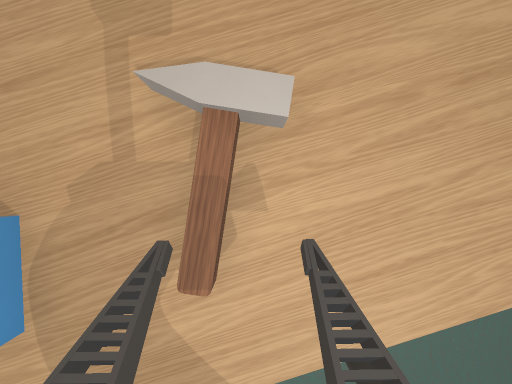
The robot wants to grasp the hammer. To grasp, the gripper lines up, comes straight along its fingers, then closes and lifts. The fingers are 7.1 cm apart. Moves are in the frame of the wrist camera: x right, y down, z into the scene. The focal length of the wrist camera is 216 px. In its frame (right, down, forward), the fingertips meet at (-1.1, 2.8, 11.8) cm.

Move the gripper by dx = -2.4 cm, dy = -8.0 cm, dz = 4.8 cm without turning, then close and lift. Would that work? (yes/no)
no

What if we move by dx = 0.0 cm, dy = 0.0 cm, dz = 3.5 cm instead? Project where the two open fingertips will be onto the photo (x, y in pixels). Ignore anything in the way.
(190, 232) and (290, 231)

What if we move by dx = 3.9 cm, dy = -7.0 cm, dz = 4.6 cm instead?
(246, 136) and (339, 136)

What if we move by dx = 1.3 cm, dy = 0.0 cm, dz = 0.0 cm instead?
(194, 244) and (324, 243)

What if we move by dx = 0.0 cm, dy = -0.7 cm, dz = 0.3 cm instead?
(173, 230) and (300, 229)

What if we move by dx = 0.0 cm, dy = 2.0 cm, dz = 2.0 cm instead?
(183, 267) and (294, 266)

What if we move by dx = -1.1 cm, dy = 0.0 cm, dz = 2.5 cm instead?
(169, 235) and (277, 234)

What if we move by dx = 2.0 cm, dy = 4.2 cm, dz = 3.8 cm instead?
(219, 289) and (317, 288)
